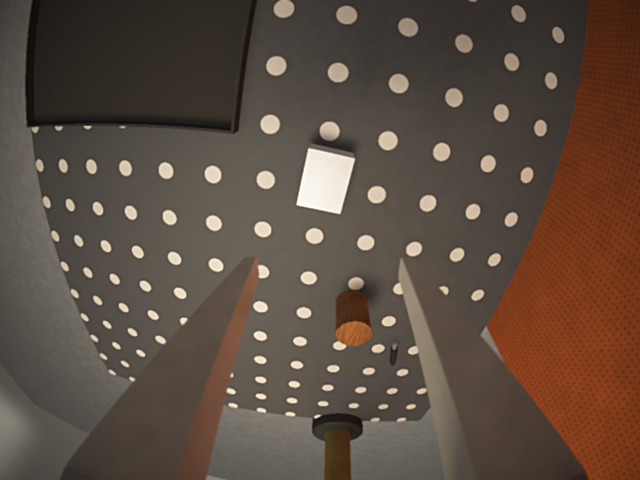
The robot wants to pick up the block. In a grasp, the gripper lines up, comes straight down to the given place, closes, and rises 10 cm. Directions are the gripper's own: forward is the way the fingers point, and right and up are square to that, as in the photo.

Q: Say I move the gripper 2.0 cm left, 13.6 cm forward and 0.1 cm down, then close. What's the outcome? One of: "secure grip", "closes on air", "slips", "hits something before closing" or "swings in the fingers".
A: hits something before closing

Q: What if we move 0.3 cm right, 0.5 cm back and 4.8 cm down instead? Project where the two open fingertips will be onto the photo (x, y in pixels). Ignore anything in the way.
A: [273, 346] and [392, 347]

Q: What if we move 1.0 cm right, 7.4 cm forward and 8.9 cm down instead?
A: [302, 306] and [379, 306]
